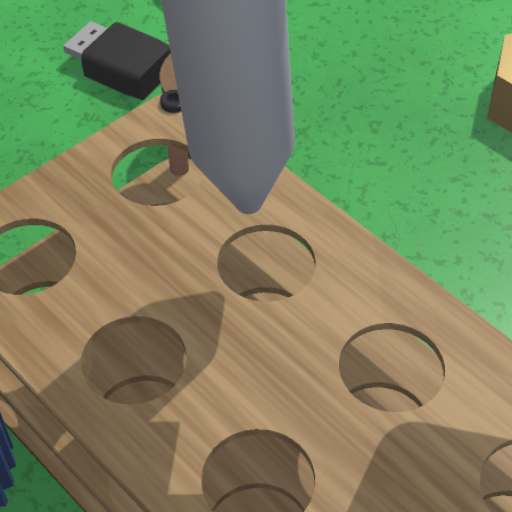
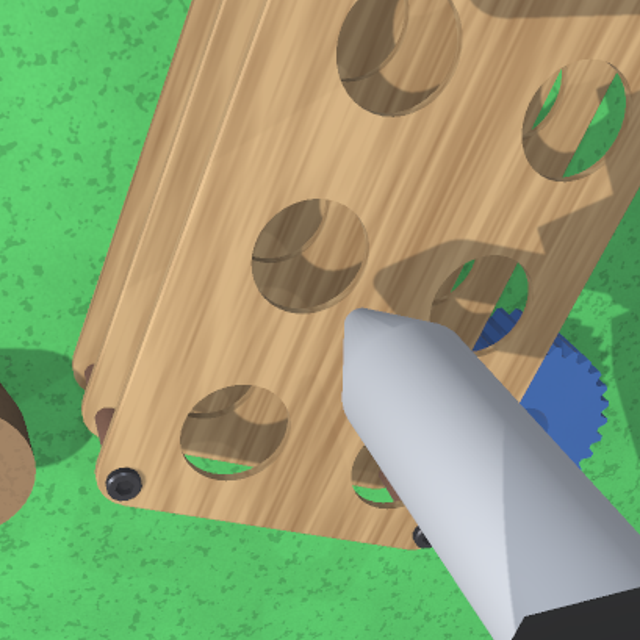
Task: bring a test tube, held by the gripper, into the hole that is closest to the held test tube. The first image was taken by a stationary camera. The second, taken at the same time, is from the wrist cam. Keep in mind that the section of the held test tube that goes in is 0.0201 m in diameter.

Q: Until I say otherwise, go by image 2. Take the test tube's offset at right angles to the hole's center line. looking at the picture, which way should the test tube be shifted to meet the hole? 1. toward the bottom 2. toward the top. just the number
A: 2
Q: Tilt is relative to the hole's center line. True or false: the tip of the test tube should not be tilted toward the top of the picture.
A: True
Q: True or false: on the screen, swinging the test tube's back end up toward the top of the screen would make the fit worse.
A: False
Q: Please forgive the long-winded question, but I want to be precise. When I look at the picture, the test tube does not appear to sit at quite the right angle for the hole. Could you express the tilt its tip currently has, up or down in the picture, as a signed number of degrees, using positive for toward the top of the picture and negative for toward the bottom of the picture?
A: +3°
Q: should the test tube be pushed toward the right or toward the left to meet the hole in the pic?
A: toward the left
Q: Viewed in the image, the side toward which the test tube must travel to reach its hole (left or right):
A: Left
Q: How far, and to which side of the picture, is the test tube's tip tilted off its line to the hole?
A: 3° to the left
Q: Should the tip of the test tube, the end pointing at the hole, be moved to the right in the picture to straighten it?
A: Yes
